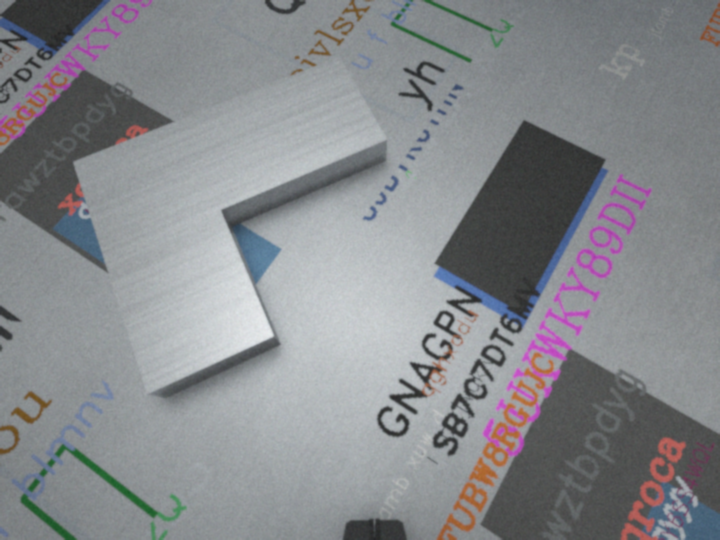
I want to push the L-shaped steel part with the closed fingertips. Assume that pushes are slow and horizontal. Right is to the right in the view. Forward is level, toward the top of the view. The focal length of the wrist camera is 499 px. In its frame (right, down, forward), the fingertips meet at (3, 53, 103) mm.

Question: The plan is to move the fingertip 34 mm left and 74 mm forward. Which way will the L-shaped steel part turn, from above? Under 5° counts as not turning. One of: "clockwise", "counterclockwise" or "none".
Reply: none
